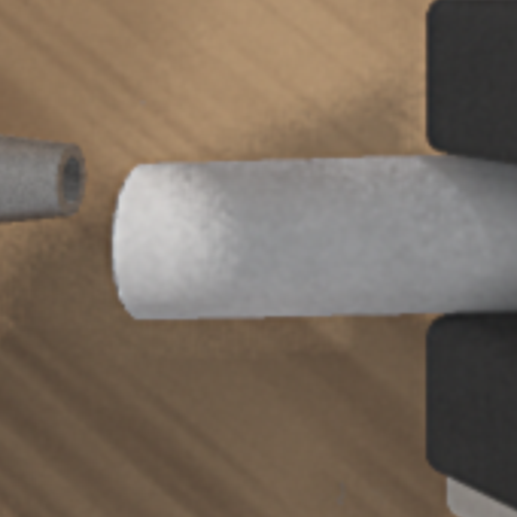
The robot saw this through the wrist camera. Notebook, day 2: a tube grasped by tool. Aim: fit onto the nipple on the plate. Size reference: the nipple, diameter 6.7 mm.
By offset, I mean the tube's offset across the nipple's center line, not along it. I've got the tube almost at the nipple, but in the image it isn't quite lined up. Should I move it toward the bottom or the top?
top

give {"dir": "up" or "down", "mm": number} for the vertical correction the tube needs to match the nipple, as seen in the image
{"dir": "up", "mm": 4.3}

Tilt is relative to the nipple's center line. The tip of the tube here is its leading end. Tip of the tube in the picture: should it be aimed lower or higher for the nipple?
higher

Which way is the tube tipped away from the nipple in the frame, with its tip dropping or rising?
dropping
